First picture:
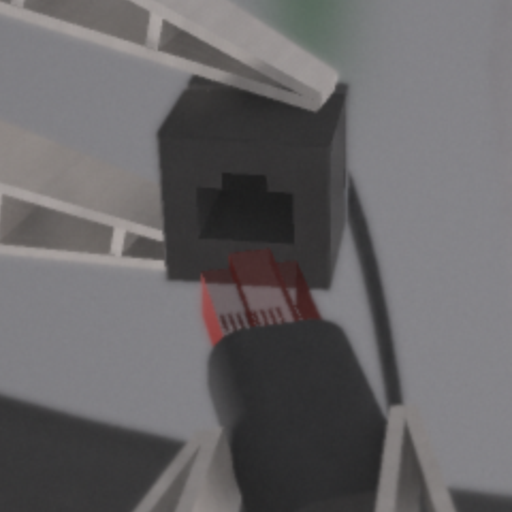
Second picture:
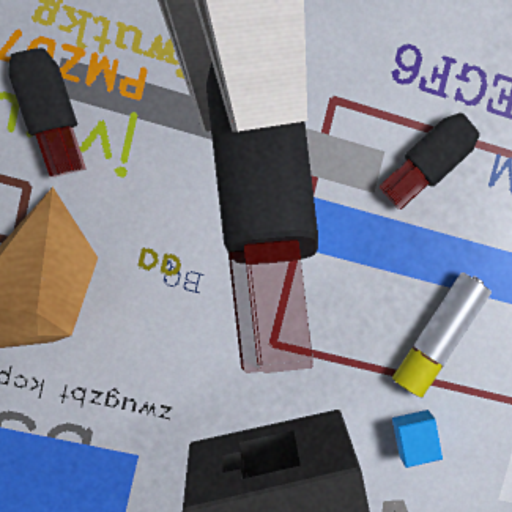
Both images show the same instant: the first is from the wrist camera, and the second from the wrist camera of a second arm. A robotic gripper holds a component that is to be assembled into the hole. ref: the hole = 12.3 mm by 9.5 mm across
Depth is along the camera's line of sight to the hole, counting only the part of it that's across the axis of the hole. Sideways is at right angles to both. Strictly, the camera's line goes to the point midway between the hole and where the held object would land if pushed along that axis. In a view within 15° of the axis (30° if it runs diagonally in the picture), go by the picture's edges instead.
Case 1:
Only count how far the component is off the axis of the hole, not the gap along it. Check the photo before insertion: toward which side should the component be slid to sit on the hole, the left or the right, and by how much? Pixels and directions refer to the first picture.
The left, 3.5 mm

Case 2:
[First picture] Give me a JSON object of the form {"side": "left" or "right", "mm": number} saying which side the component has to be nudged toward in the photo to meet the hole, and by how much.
{"side": "left", "mm": 3.5}

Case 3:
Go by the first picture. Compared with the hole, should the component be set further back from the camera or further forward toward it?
Further forward

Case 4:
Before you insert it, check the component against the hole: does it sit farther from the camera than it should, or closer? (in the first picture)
Farther

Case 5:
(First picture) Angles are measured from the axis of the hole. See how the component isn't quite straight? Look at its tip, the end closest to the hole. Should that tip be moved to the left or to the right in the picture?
Right

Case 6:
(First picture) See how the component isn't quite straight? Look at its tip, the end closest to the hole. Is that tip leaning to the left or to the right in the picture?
Left

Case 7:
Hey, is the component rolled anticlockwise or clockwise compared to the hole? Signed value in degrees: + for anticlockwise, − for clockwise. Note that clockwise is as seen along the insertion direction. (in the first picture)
-2
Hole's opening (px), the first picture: [245, 215]
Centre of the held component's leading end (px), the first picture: [248, 286]
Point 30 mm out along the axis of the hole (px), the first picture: [195, 339]
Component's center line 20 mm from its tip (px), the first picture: [288, 388]
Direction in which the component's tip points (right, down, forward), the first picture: [-0.37, -0.56, 0.74]
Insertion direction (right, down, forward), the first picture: [0.00, -0.48, 0.88]
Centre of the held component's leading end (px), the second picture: [286, 367]
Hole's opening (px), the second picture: [268, 453]
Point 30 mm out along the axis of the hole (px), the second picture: [213, 221]
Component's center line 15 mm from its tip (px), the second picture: [273, 251]
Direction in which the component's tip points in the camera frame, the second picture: [0.12, 0.99, -0.06]
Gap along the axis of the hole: 10.1 mm
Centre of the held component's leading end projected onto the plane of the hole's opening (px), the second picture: [303, 439]
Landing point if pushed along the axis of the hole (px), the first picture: [262, 248]

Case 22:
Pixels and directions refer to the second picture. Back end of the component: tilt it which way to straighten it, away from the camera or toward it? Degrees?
Toward the camera, 22°

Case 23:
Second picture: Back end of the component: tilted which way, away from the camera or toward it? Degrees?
Away from the camera, 22°
